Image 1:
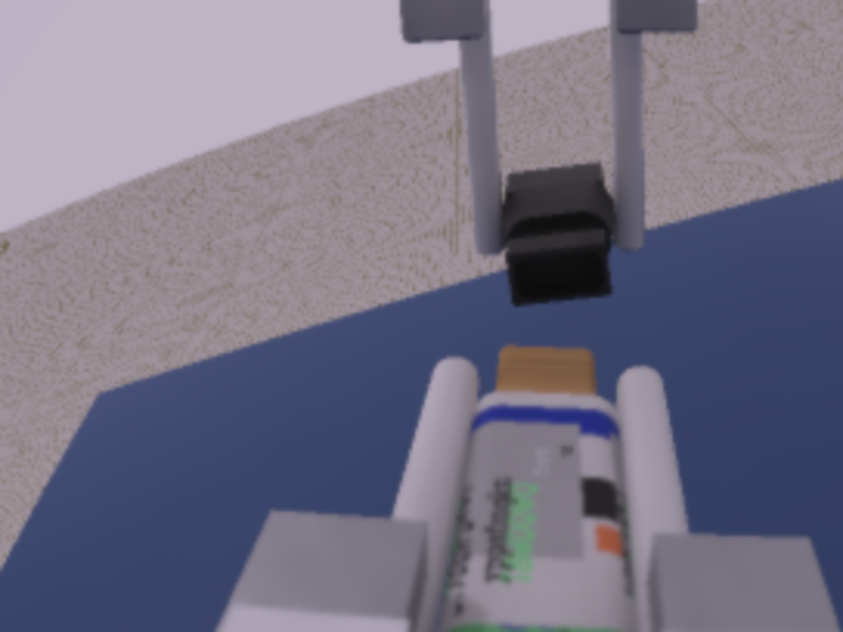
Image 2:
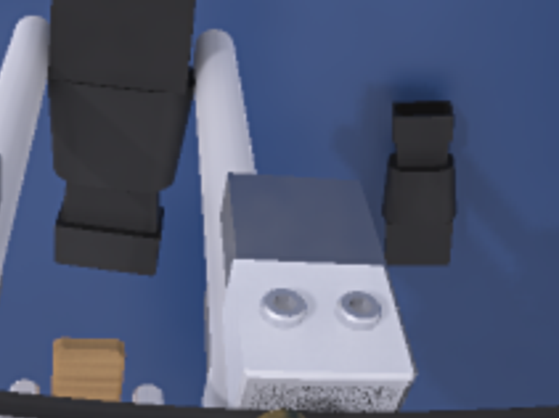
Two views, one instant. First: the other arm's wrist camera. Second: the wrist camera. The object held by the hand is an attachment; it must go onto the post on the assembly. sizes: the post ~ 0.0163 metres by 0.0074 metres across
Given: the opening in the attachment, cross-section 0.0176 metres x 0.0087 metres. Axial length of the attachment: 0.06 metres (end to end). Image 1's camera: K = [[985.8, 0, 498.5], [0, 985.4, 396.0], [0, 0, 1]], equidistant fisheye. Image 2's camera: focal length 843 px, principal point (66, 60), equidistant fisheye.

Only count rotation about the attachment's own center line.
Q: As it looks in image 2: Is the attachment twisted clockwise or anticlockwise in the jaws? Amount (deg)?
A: 5.3 deg clockwise
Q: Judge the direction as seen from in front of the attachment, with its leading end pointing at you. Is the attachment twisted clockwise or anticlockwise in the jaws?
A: Anticlockwise
